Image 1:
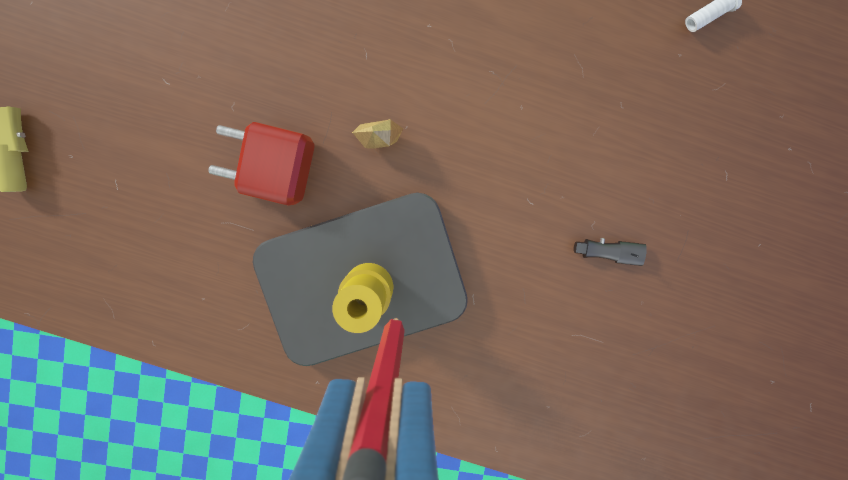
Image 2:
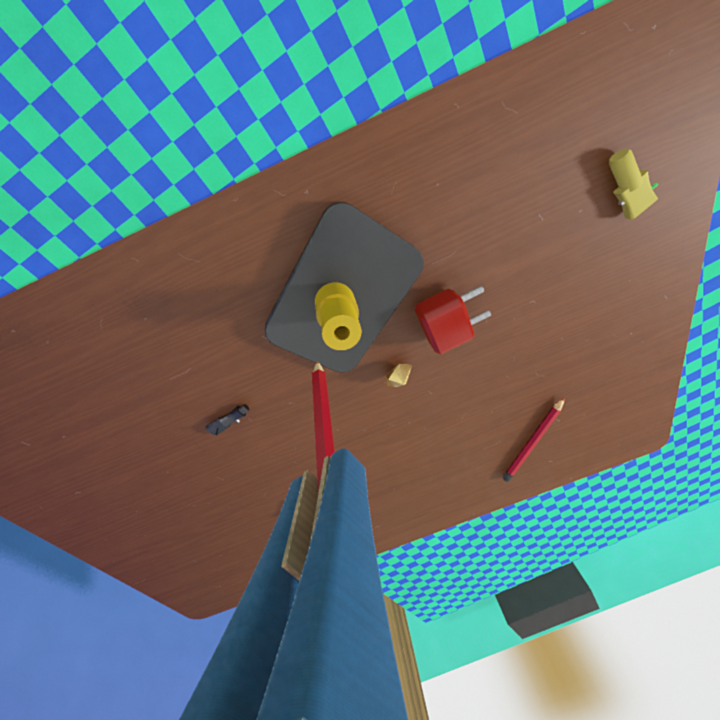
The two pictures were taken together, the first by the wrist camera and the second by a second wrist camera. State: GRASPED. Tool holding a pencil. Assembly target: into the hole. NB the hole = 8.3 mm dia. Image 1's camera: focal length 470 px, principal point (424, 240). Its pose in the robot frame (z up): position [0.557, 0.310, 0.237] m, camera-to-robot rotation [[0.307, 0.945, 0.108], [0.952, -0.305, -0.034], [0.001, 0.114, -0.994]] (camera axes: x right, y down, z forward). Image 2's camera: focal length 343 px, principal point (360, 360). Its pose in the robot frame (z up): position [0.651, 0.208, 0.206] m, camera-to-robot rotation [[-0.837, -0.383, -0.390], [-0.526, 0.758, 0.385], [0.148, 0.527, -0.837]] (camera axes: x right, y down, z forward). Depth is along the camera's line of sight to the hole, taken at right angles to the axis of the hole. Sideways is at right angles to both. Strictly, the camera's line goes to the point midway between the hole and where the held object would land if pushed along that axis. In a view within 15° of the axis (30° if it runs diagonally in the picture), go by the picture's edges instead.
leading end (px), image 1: (396, 319)
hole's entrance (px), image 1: (357, 309)
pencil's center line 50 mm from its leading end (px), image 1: (386, 369)
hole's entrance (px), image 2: (341, 333)
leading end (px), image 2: (317, 361)
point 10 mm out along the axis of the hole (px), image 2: (344, 342)
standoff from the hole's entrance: 10.1 mm
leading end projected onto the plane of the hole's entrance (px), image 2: (316, 351)
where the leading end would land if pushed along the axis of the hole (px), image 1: (397, 312)
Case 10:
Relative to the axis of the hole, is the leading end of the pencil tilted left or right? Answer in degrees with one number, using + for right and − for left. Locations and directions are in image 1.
0
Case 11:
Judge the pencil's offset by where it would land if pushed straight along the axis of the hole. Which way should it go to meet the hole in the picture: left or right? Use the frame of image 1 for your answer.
Left
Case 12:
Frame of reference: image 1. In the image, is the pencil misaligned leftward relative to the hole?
No
